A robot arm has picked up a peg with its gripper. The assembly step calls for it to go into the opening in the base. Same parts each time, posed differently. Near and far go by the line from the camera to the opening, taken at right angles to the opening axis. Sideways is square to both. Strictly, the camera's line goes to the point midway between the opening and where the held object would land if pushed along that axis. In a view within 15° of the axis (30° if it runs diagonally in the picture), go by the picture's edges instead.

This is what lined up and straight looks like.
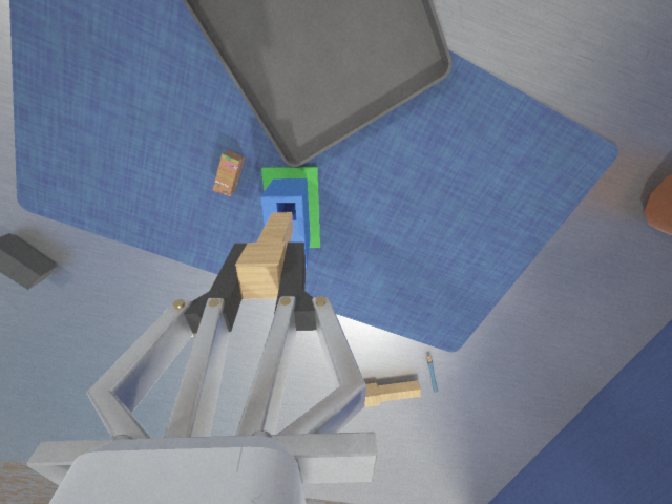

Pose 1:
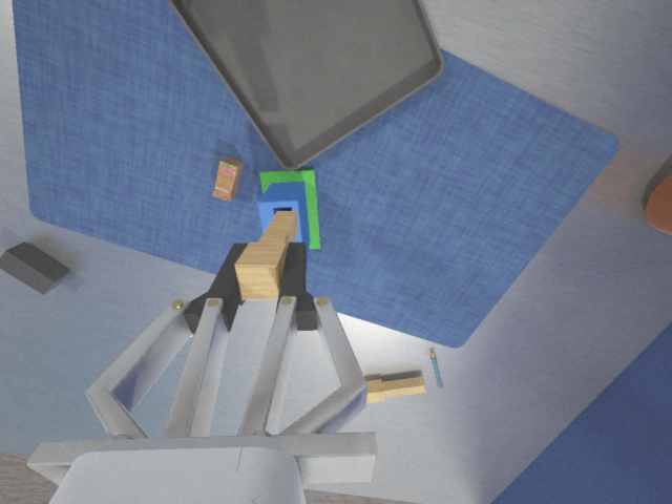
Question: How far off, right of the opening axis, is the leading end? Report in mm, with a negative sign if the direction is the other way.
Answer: 4.5
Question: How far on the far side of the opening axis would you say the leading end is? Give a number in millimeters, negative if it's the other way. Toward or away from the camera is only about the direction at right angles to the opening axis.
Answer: -9.1
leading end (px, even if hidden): (288, 220)
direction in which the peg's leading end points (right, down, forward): [0.03, -0.47, 0.88]

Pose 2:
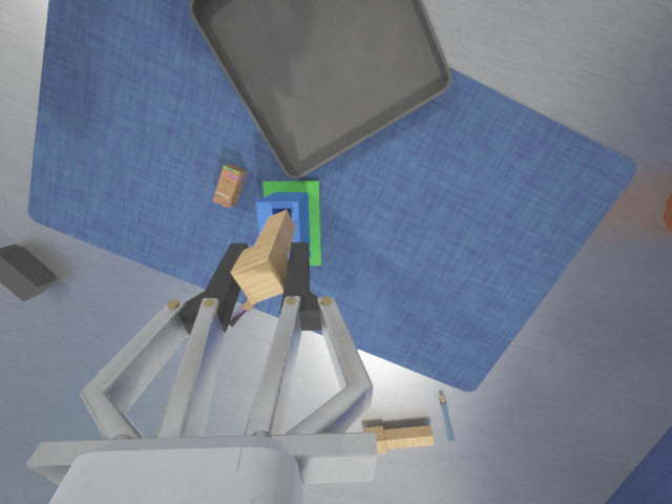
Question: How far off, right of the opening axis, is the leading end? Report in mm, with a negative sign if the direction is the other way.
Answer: 2.7
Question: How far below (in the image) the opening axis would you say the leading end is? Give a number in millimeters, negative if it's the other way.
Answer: 0.1
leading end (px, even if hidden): (282, 221)
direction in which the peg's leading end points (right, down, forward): [-0.02, -0.45, 0.89]

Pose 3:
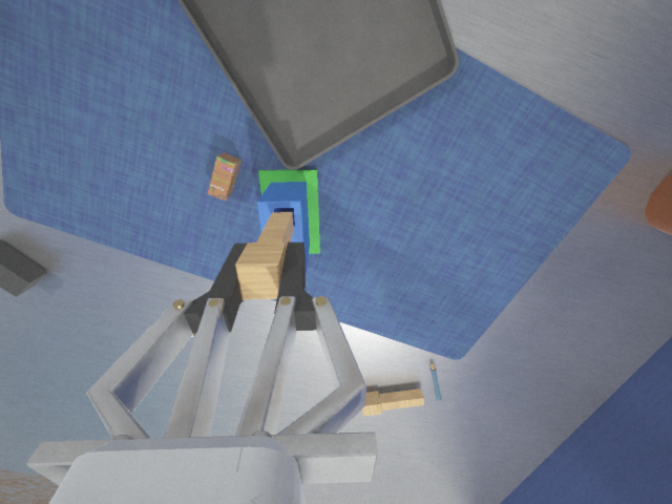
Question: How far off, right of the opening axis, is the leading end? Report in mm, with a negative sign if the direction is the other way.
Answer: 0.0
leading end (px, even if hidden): (283, 221)
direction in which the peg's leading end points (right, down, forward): [-0.02, -0.45, 0.89]

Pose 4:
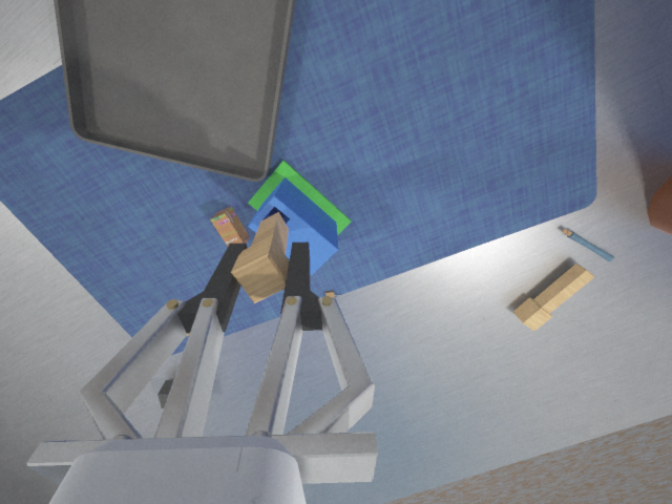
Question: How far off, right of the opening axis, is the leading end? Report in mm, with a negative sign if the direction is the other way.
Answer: 0.7
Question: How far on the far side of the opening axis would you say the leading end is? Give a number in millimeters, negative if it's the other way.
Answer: 1.8
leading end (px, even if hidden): (275, 224)
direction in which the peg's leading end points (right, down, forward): [-0.10, -0.41, 0.91]

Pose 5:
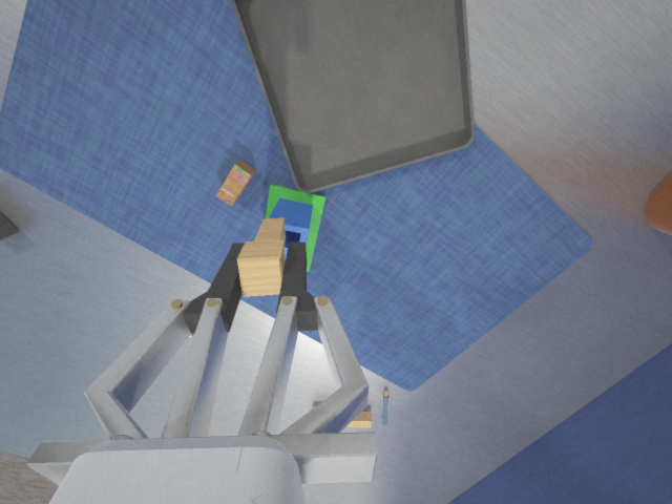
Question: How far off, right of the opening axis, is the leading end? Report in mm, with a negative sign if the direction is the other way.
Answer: -14.0
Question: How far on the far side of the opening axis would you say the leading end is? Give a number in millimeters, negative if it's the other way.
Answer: -10.5
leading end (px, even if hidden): (274, 227)
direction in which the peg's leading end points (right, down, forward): [-0.11, -0.37, 0.92]

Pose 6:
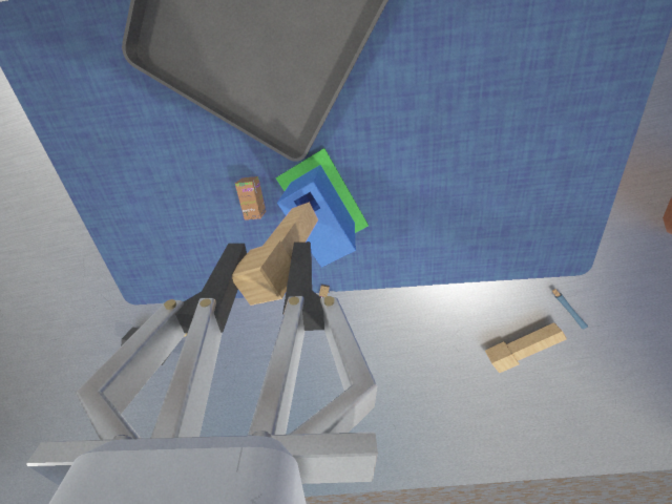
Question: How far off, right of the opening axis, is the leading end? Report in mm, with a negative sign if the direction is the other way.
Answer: 1.2
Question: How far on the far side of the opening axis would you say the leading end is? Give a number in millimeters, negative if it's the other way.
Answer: 2.4
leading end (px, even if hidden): (305, 213)
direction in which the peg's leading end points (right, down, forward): [0.22, -0.55, 0.81]
